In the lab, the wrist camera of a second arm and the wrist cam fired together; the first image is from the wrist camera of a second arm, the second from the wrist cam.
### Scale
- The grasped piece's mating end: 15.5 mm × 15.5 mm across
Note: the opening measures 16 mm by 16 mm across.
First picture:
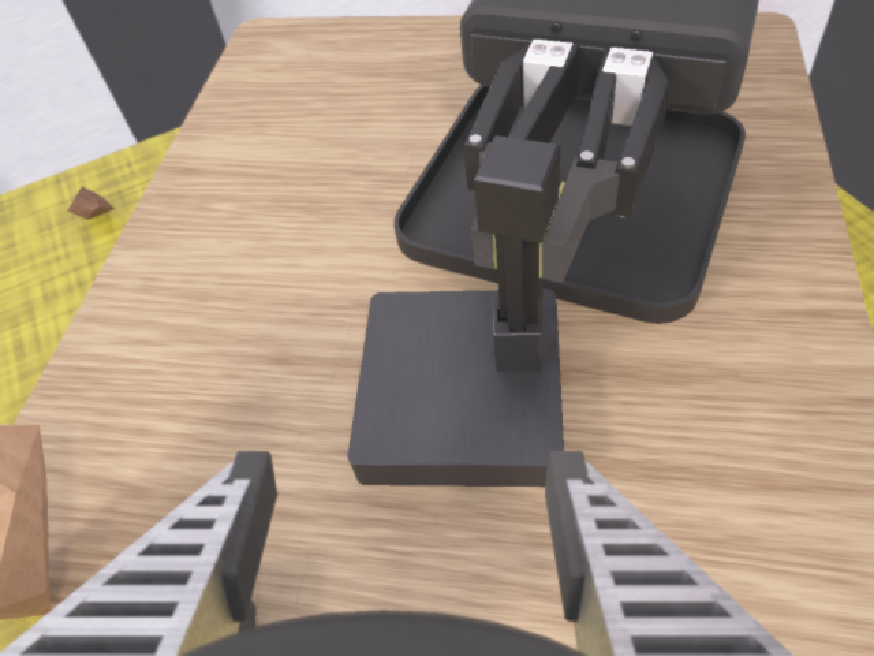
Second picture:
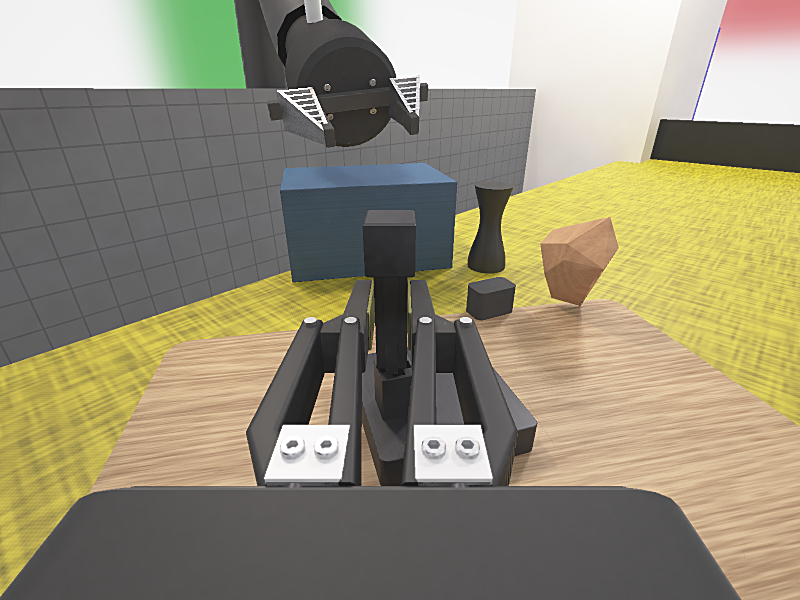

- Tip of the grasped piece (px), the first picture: (521,316)
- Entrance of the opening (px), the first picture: (517,315)
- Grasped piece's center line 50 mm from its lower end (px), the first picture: (519,226)
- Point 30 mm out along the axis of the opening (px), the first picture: (516,264)
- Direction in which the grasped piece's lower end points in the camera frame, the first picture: [0.10, 0.61, 0.79]
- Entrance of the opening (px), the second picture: (395,366)
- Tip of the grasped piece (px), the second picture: (392,365)
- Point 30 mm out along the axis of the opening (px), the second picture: (394,315)
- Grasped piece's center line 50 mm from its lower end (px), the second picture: (390,277)
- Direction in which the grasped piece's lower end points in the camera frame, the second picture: [0.00, 0.89, 0.46]
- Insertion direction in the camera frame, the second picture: [0.00, 0.89, 0.46]
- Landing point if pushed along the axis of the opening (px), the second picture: (392,366)
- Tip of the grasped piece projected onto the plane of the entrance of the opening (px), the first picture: (521,316)
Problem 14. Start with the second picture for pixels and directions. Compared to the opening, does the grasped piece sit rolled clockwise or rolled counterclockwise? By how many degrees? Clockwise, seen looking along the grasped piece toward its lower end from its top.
Clockwise, 17 deg
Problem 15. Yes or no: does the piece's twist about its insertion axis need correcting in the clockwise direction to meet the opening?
No
